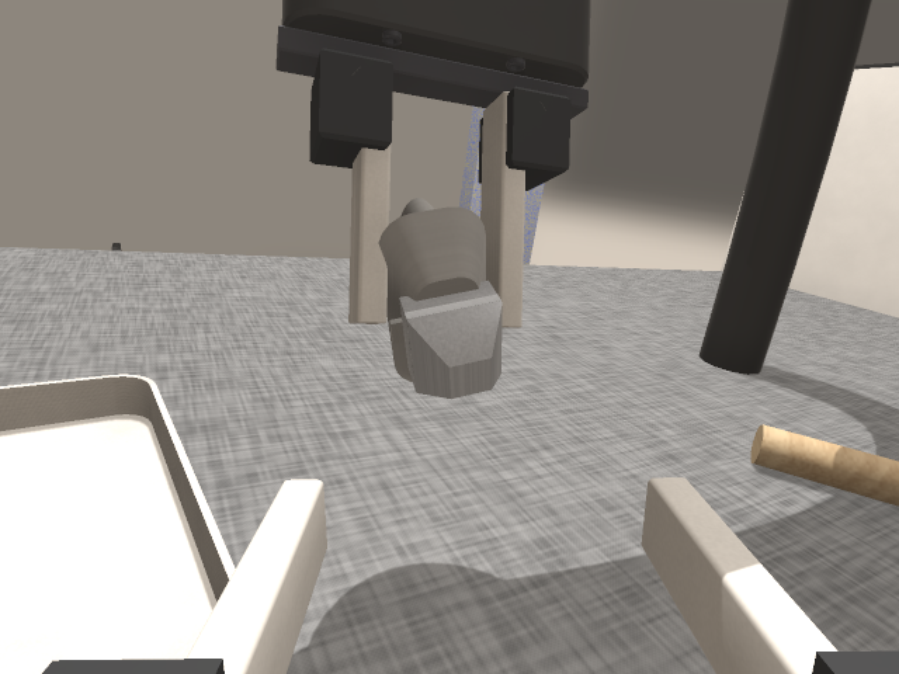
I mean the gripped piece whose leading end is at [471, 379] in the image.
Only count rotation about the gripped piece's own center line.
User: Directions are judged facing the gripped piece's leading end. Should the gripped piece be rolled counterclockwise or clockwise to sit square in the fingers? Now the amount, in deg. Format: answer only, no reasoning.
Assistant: clockwise, 15.9 degrees
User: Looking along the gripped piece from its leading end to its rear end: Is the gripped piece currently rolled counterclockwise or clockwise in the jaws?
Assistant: counterclockwise
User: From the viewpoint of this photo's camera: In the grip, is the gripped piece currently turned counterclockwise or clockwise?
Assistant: counterclockwise
